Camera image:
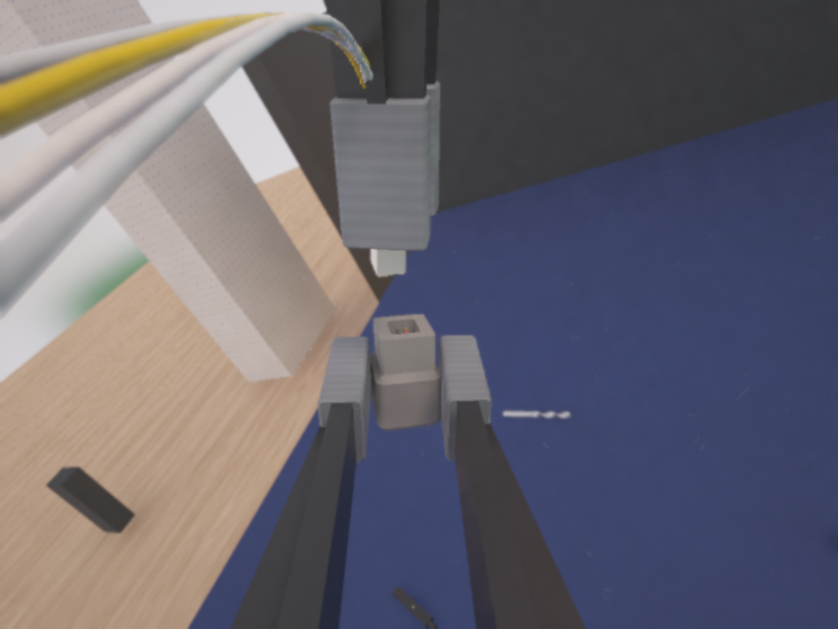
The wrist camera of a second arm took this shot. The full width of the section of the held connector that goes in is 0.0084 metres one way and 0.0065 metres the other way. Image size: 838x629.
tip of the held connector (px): (388, 267)
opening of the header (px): (403, 326)
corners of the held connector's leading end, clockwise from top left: (371, 261), (398, 258), (406, 273), (377, 277)
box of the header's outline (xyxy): [385, 318, 421, 334]
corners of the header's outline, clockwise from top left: (385, 321), (414, 318), (421, 332), (391, 334)
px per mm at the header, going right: 4.1
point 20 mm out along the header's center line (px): (400, 244)
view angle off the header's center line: 68.5 degrees
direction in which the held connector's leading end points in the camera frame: [0.01, 0.86, 0.51]
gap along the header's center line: 15 mm
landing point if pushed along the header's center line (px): (390, 328)
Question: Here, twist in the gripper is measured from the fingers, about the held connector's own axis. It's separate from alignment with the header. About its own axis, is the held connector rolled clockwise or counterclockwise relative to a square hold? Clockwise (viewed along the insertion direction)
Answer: counterclockwise
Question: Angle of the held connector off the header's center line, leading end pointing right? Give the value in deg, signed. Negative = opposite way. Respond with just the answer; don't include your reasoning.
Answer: 0.0
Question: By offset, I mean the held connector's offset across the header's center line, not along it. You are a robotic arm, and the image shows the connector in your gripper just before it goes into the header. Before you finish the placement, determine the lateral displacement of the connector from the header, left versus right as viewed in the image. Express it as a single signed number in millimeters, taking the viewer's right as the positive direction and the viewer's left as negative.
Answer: -3 mm
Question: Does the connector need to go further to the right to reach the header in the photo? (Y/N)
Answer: Y
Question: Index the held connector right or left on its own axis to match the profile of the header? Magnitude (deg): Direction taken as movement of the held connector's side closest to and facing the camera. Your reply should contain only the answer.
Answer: 2.7 degrees left
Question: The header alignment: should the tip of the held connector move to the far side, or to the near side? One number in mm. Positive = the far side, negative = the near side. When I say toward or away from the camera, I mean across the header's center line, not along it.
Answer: 1
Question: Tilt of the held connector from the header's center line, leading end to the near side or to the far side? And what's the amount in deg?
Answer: 10.7 degrees to the far side
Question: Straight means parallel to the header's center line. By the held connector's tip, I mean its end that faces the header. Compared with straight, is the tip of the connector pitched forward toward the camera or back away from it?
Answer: The tip is pitched back away from the camera.
